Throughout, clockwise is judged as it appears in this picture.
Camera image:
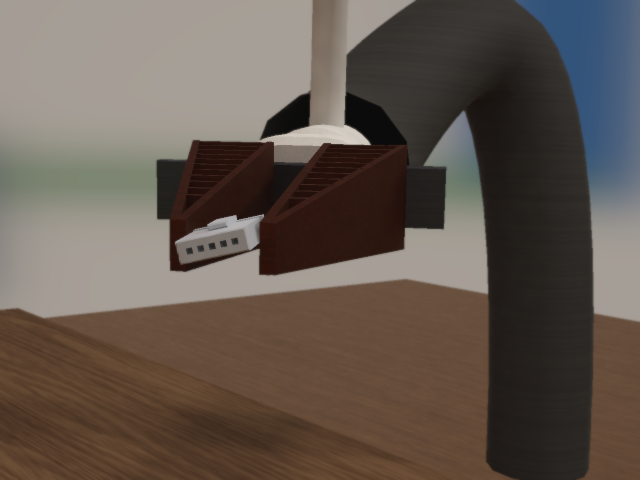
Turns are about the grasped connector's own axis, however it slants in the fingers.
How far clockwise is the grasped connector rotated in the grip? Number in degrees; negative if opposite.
-14
